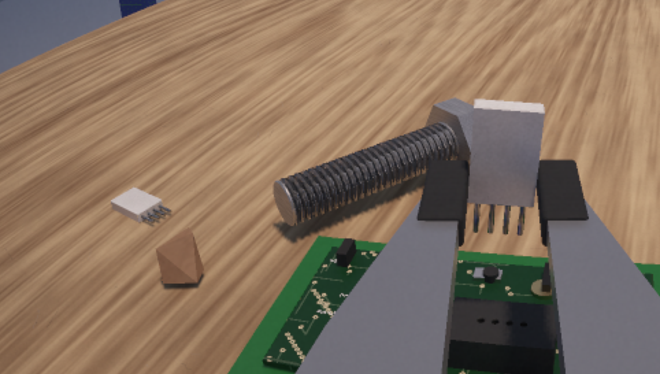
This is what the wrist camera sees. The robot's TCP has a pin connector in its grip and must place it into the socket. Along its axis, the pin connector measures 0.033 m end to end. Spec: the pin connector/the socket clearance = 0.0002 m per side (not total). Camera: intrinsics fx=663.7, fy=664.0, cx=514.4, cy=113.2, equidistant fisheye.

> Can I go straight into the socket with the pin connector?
Not yet. Swing the pin connector's top 5° left, pivoting on its lower end. Roll it 9° clockwise, as seen from its top. Shift the pin connector 1 mm right and 8 mm closer to the camera. Then guide it straight in.
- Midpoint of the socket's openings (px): [502, 322]
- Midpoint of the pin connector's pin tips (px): [497, 232]
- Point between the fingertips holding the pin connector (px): [502, 173]
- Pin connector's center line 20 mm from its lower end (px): [504, 157]
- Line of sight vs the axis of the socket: 48°
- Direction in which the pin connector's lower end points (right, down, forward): [-0.09, 0.91, 0.40]
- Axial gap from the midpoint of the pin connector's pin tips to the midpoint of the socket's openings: 21 mm
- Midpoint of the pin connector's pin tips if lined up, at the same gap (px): [501, 252]
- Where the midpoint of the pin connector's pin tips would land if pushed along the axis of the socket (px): [498, 301]
